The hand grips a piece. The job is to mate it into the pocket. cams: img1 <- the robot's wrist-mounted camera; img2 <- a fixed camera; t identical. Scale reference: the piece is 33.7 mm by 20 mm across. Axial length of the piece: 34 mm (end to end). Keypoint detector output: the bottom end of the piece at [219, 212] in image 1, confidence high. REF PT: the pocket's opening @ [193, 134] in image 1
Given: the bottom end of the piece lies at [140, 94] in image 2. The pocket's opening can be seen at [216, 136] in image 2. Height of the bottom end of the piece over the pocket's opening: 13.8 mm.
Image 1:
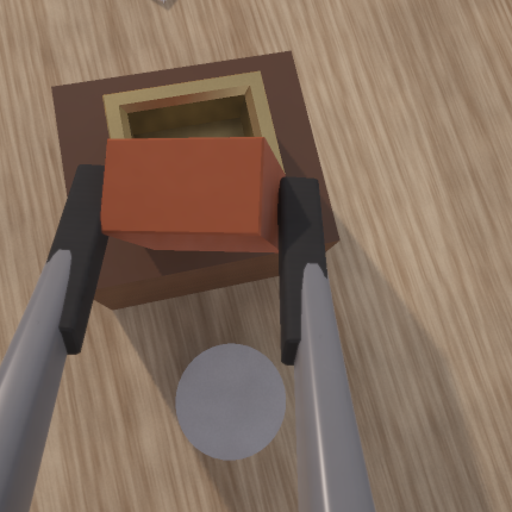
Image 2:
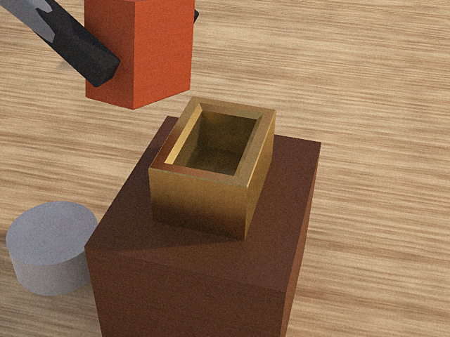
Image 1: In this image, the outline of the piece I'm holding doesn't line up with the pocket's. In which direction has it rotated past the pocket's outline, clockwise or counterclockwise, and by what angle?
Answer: Clockwise, 14.9°.
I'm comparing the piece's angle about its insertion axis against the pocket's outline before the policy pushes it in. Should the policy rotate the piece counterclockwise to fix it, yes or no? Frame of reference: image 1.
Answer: Yes.
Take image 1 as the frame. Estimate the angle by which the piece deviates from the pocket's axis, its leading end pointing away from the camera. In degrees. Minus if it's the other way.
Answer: 4.8
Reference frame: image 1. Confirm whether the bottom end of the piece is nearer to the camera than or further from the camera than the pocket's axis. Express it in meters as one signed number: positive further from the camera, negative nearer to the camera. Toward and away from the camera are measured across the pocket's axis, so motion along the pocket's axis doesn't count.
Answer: -0.0266
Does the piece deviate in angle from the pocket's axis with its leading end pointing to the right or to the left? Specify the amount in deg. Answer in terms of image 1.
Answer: 15.6° right
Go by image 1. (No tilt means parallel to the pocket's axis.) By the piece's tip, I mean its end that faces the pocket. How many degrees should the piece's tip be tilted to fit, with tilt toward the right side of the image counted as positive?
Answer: -15.6°
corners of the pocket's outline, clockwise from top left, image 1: [126, 110], [244, 91], [260, 159], [138, 180]
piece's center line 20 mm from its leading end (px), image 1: [198, 197]
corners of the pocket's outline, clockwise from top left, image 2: [202, 105], [257, 115], [233, 172], [171, 160]
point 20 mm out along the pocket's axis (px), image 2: [217, 88]
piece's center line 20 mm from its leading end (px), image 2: [141, 36]
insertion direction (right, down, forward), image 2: [-0.02, 0.78, 0.63]
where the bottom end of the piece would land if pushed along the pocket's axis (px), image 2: [143, 126]
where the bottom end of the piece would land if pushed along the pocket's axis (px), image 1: [217, 224]
